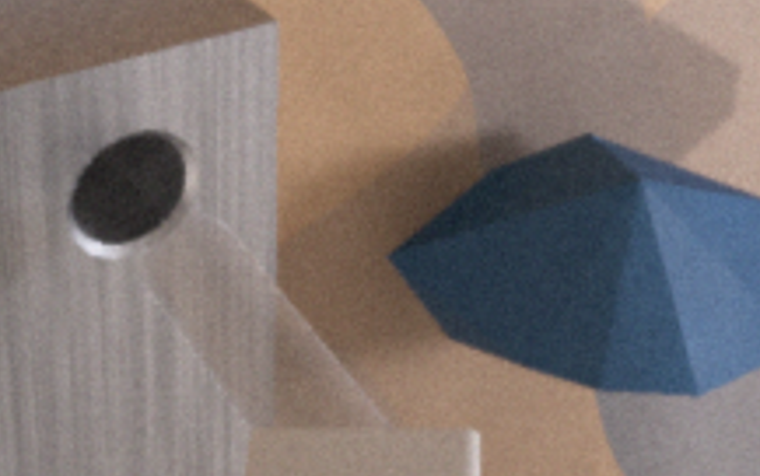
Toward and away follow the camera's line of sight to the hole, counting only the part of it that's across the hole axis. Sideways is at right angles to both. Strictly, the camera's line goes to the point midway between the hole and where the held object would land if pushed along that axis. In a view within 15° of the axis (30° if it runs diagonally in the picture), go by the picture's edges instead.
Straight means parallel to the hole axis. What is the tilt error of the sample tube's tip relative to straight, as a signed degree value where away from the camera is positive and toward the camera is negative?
-15°

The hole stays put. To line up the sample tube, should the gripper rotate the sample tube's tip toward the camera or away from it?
Rotate the tip 15° away from the camera.

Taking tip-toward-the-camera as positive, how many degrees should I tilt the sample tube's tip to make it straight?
-15 degrees
